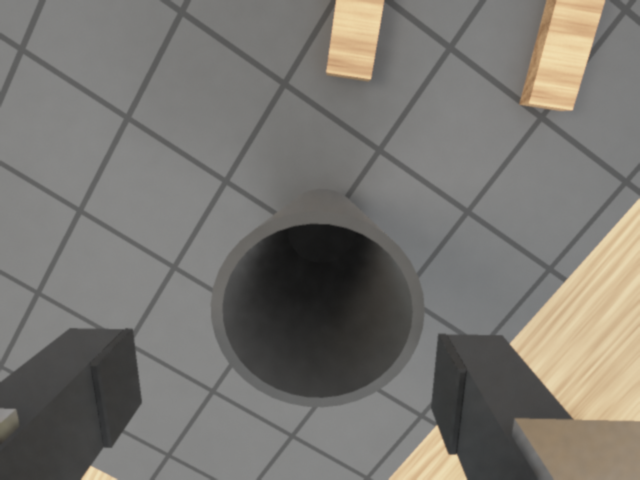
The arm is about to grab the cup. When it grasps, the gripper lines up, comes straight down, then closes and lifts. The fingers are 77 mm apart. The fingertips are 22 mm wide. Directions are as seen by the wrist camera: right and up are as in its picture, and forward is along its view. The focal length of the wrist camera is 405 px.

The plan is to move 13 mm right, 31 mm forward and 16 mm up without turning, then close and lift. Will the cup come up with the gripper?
Yes
